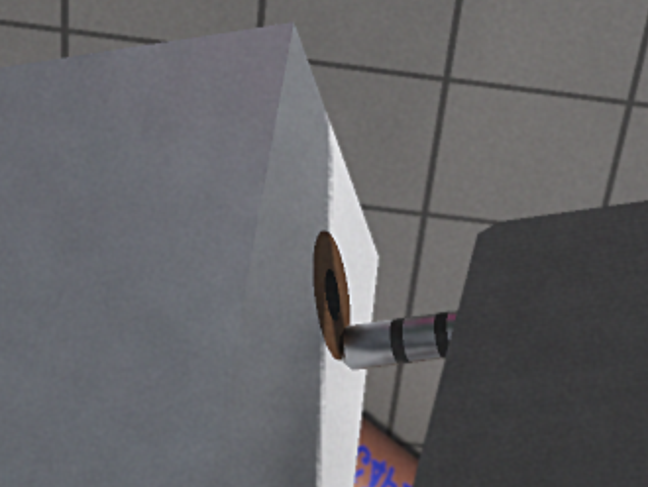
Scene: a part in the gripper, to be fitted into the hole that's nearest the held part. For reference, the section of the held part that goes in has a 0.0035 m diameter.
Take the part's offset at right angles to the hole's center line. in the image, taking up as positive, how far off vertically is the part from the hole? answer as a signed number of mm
-4 mm
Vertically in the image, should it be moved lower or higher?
Higher
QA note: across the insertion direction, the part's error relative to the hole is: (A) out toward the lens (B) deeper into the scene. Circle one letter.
B
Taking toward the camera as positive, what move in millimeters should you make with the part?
1 mm
